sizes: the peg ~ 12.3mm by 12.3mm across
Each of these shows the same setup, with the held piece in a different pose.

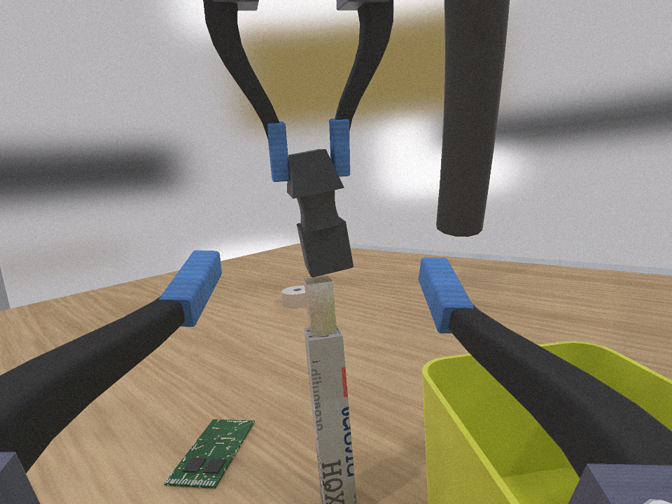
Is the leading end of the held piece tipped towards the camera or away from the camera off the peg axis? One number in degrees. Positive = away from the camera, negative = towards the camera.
+6
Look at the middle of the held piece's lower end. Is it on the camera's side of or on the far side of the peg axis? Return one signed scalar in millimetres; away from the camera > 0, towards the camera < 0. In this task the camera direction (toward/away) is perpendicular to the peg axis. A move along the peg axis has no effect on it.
+5.9
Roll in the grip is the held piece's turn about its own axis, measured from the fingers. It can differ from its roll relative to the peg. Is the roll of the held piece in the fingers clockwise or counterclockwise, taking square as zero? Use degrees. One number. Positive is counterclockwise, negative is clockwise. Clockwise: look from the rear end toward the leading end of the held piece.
0
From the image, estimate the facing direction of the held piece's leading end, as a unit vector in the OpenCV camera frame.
[0.18, 0.94, 0.28]

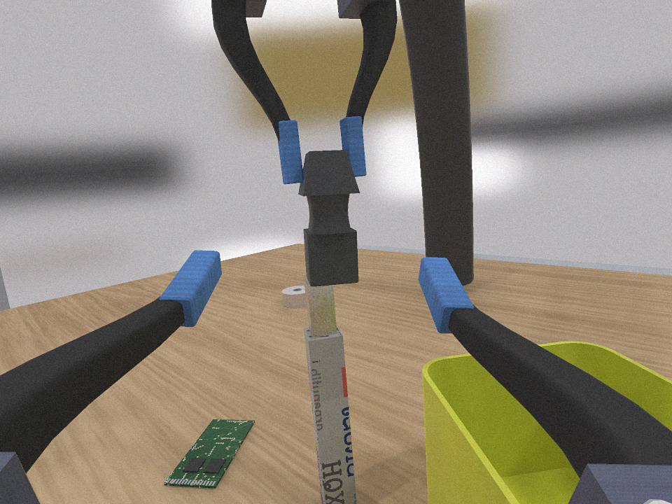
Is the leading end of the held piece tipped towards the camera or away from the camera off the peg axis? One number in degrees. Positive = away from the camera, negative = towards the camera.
0
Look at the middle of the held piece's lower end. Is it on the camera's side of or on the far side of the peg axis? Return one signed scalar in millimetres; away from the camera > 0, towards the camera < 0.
-11.9
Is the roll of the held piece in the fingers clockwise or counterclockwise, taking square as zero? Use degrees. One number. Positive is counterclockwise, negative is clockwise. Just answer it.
-8
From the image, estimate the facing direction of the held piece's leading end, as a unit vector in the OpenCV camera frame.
[0.05, 0.98, 0.18]

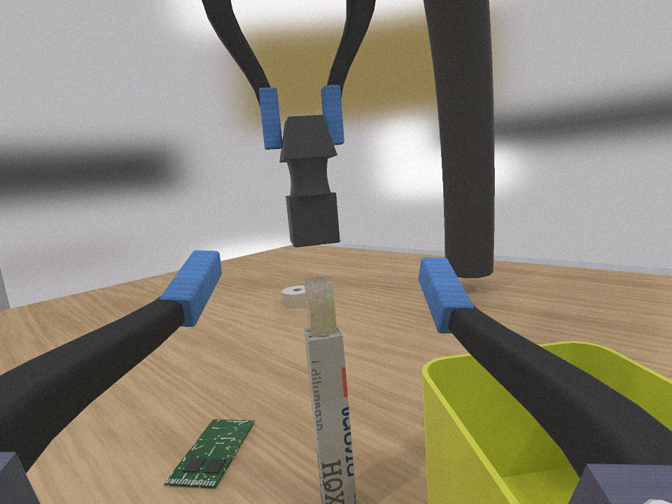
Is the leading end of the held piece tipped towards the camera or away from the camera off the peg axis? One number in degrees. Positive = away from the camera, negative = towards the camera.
0
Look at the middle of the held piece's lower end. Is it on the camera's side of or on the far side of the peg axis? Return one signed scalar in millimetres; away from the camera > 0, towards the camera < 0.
0.0
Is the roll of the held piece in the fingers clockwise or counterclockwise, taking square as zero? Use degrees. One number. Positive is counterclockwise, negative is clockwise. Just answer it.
0
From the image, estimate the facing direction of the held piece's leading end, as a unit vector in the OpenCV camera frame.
[0.08, 0.98, 0.18]
